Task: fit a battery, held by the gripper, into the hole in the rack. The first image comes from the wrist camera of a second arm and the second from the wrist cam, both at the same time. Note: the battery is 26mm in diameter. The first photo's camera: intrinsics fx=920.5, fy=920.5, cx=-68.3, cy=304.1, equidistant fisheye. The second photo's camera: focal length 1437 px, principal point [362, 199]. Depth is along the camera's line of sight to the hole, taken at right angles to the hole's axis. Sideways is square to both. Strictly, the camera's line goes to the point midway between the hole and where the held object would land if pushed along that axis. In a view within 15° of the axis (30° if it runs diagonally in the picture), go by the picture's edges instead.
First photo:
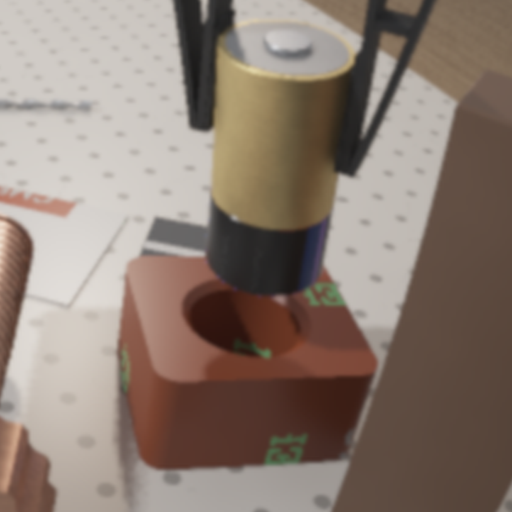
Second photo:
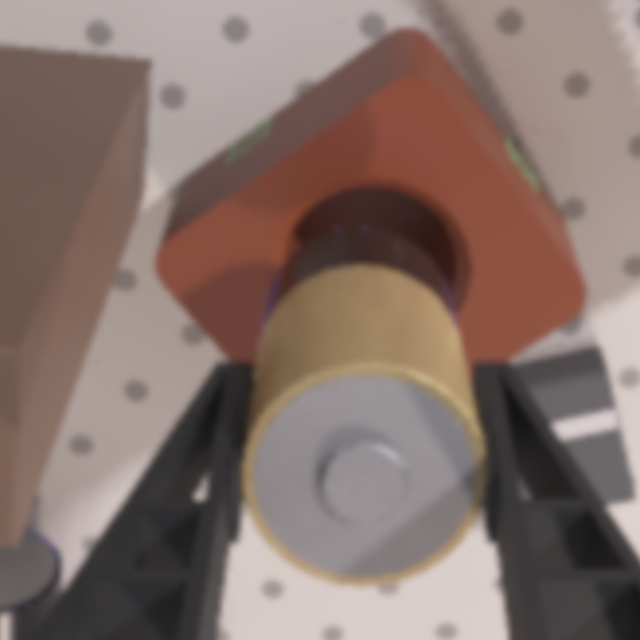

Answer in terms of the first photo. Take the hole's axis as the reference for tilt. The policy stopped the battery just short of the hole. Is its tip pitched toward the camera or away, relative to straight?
Its tip is pitched away from the camera.
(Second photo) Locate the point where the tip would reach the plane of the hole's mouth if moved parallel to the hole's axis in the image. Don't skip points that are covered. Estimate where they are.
[358, 264]
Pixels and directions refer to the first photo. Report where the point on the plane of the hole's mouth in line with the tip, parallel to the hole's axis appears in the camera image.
[251, 320]
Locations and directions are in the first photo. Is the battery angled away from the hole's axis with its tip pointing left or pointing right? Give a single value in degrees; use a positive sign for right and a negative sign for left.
2.7
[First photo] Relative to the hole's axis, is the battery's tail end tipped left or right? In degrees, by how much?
Left, 2.7 deg
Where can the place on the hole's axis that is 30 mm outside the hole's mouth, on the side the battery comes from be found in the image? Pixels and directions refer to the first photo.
[269, 198]
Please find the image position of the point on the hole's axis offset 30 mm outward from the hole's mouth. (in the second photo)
[371, 371]
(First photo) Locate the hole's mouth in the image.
[246, 315]
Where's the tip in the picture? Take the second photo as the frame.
[358, 315]
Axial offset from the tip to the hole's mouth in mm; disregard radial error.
16 mm
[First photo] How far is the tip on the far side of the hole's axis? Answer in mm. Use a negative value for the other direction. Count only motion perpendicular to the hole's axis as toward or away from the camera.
-2
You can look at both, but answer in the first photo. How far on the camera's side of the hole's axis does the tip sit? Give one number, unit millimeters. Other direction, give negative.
2
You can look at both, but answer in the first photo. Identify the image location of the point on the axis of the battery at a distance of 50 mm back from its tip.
[287, 45]
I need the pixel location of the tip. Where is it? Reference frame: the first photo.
[264, 258]
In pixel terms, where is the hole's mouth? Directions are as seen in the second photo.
[370, 271]
